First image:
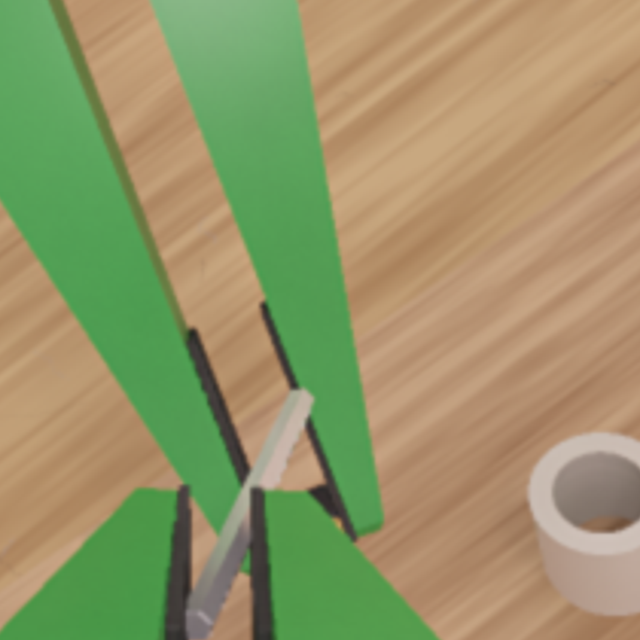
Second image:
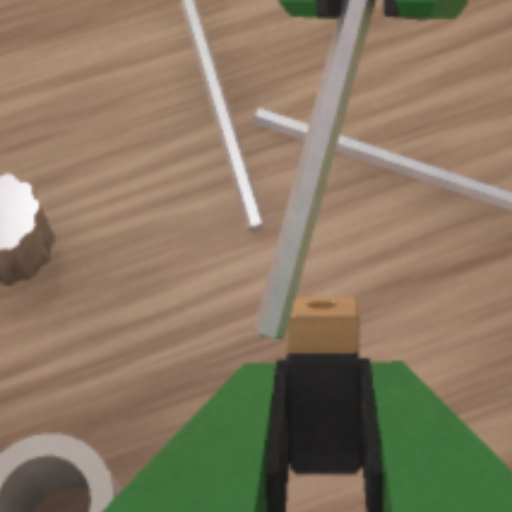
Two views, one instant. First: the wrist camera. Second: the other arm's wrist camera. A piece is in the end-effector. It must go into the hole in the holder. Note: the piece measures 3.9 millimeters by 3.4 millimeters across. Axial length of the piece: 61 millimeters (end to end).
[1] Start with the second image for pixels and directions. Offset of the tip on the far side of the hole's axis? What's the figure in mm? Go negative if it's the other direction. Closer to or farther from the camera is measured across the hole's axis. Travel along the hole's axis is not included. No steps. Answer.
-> -25
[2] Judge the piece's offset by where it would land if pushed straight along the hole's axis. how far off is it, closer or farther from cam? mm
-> closer, 25 mm
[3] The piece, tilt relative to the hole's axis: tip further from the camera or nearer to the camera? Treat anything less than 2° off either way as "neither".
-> Nearer
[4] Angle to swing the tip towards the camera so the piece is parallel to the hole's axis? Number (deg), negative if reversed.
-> -3
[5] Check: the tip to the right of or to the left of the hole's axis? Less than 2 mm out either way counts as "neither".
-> Left
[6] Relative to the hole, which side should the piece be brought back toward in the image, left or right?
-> Right
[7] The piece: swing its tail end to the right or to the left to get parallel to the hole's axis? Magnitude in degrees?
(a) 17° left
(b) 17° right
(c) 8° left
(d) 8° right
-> a
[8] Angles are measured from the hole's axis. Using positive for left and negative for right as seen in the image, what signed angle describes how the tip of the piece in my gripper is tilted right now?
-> 17°
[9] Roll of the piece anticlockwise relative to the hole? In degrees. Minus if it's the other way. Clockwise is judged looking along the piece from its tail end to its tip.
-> -6
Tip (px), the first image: [300, 400]
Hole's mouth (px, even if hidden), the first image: [319, 572]
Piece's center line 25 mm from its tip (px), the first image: [265, 476]
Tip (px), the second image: [269, 334]
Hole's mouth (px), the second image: [321, 304]
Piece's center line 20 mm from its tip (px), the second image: [311, 178]
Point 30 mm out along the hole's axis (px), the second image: [316, 97]
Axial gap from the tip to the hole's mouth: 3 mm
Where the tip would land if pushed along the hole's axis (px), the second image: [269, 357]
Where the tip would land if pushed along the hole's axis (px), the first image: [299, 395]
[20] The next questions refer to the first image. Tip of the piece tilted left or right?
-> Right
